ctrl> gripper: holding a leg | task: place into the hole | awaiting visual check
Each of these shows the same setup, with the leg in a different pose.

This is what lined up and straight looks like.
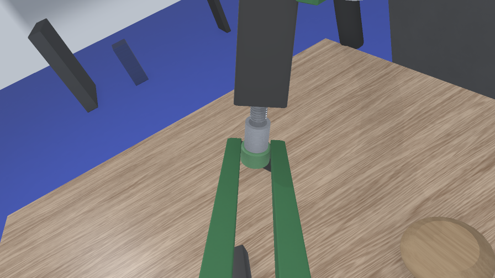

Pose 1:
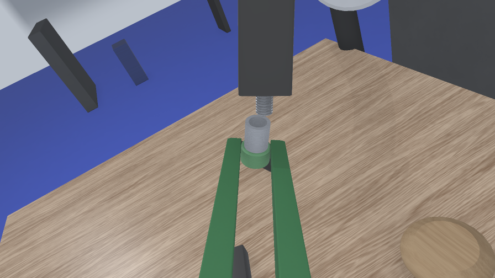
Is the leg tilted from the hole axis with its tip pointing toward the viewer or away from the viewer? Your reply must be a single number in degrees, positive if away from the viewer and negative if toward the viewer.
-6.5
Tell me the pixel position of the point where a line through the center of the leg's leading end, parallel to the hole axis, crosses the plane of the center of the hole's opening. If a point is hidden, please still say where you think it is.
(263, 120)
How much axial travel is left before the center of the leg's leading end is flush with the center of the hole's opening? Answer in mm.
4.7 mm

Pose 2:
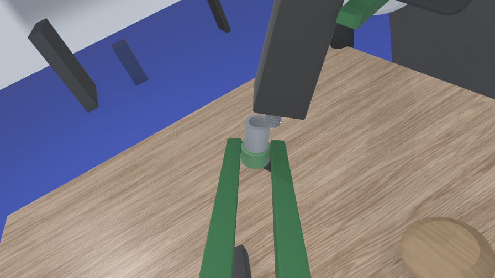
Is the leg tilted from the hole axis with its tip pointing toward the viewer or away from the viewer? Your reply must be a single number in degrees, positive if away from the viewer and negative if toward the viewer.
4.7
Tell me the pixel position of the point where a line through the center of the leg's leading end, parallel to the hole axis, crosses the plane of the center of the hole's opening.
(271, 123)
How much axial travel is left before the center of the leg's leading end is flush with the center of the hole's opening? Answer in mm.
0.7 mm

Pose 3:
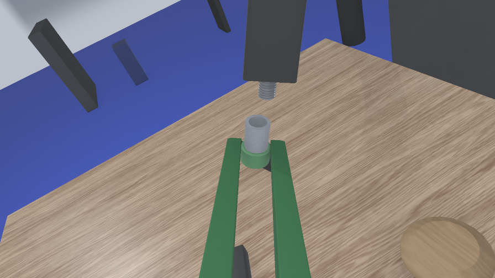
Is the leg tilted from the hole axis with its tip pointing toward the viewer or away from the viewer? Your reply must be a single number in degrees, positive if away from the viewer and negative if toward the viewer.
-0.1
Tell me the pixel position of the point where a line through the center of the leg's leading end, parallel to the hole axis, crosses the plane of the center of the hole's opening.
(264, 115)
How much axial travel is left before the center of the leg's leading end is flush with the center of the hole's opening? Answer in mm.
10.9 mm

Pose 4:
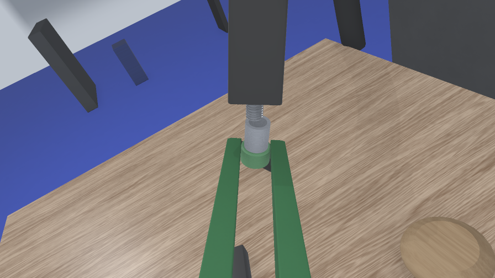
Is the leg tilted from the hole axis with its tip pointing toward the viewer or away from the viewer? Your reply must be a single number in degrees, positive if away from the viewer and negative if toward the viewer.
-1.0
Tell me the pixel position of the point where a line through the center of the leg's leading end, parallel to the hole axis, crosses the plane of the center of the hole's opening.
(253, 122)
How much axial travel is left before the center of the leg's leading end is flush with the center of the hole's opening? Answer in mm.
3.4 mm

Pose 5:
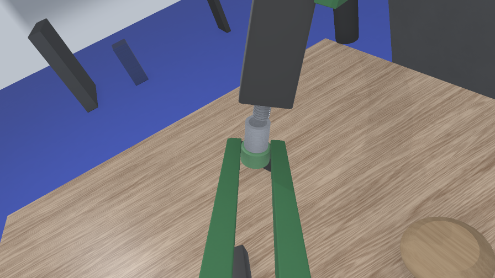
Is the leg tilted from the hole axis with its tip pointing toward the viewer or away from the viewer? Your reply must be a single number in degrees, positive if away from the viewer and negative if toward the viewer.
2.3
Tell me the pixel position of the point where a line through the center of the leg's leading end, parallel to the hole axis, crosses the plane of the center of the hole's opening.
(260, 124)
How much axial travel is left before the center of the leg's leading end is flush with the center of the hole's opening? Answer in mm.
4.7 mm
